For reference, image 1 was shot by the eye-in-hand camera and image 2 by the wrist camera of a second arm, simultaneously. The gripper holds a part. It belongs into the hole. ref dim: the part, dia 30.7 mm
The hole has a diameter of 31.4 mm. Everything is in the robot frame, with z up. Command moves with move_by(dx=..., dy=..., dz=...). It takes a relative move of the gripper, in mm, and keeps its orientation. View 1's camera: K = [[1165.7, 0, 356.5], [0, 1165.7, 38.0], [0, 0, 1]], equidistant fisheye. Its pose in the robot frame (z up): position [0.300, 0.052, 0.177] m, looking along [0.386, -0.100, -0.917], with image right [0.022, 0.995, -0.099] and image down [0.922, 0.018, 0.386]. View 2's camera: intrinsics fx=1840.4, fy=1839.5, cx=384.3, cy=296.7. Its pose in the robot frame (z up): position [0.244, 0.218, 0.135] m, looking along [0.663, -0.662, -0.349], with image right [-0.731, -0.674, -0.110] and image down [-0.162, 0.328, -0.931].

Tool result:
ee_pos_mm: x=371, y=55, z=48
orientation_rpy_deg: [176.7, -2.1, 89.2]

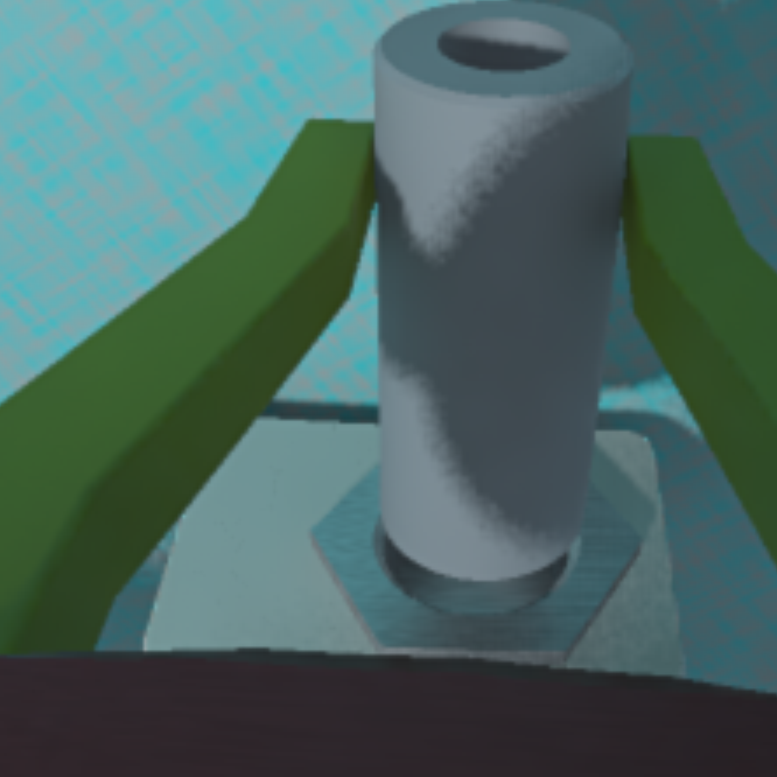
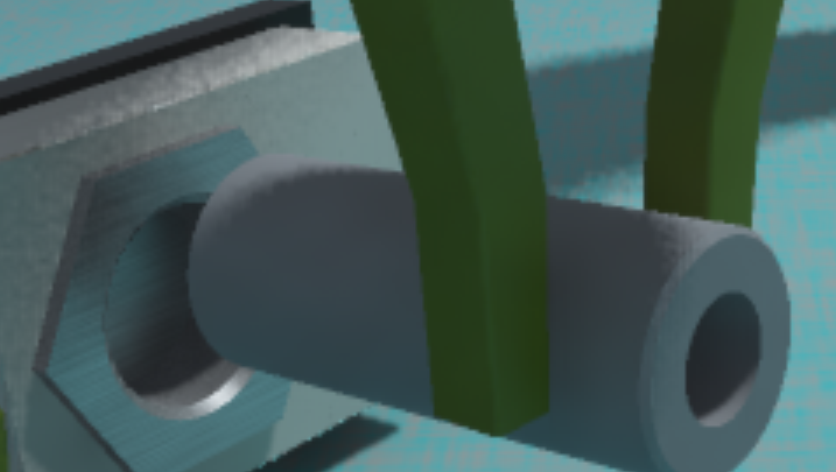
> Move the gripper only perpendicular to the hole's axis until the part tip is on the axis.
move_by(dx=0, dy=0, dz=-10)
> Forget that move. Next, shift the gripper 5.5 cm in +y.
move_by(dx=0, dy=55, dz=0)
